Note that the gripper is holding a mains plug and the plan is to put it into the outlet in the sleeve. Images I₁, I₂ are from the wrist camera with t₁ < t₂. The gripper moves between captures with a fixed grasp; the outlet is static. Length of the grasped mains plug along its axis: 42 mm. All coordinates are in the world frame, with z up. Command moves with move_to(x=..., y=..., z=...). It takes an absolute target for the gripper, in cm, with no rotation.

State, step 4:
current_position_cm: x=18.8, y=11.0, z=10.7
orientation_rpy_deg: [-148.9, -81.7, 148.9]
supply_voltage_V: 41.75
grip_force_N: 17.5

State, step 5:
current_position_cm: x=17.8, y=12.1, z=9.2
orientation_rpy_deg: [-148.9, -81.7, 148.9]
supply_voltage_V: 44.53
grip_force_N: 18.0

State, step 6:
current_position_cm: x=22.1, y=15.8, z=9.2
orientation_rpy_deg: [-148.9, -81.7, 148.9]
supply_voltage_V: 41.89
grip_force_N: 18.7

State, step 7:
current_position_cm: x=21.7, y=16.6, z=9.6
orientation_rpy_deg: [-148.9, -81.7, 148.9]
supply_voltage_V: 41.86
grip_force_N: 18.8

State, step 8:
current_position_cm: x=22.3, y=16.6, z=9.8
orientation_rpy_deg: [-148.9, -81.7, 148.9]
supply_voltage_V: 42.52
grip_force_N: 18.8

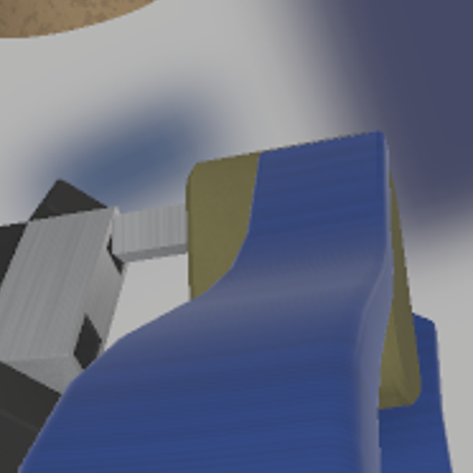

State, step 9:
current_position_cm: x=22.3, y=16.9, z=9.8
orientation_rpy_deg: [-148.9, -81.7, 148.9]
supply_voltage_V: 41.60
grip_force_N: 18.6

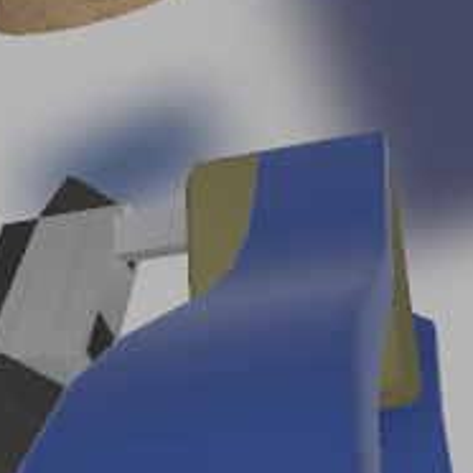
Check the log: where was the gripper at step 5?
x=17.8, y=12.1, z=9.2
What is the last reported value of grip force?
18.6 N
